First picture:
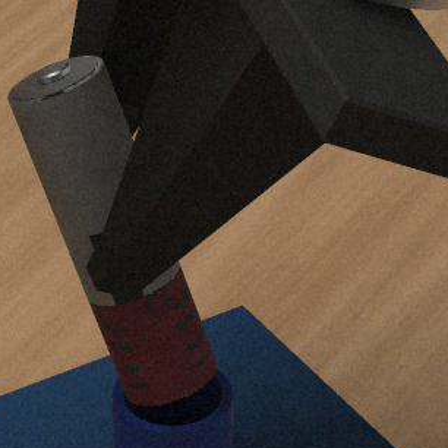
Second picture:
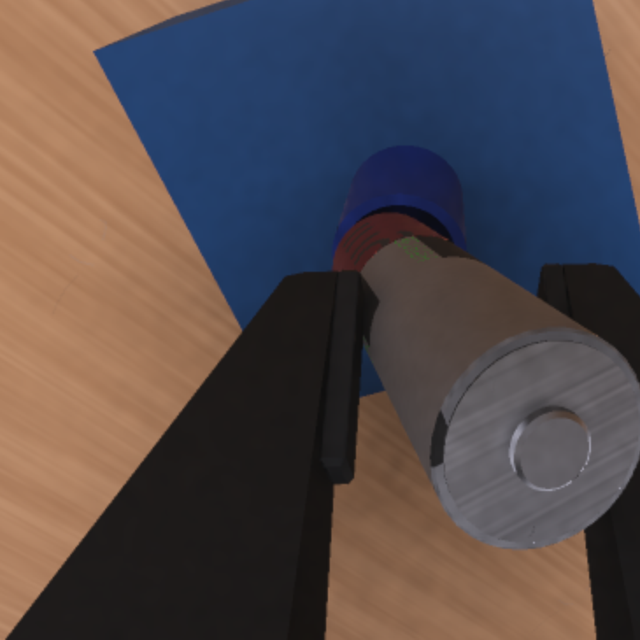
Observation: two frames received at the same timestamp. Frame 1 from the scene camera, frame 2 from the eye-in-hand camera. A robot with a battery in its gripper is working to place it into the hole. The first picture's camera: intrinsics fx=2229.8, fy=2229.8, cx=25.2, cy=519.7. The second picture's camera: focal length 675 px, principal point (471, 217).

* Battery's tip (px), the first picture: (172, 381)
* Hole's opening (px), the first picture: (172, 394)
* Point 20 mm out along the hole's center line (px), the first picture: (171, 285)
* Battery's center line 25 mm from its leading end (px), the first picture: (115, 234)
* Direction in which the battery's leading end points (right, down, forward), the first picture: [0.36, 0.82, 0.45]
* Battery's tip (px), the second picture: (387, 266)
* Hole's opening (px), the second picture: (400, 255)
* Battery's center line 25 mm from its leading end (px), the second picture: (438, 322)
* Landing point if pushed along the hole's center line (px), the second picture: (389, 254)
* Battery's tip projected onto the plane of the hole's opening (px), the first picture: (172, 399)
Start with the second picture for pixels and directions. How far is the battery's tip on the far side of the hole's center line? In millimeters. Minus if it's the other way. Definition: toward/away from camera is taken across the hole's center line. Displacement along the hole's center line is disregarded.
-0.1
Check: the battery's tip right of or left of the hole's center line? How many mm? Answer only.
1.4 mm left
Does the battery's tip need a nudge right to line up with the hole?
Yes
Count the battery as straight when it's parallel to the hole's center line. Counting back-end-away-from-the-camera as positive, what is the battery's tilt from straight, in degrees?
-18 degrees
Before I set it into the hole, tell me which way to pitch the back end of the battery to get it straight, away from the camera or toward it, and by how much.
Away from the camera by 18°
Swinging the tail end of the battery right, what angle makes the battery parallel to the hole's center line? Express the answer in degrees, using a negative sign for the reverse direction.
-13
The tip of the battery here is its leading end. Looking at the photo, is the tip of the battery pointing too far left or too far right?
It's pointing too far left.
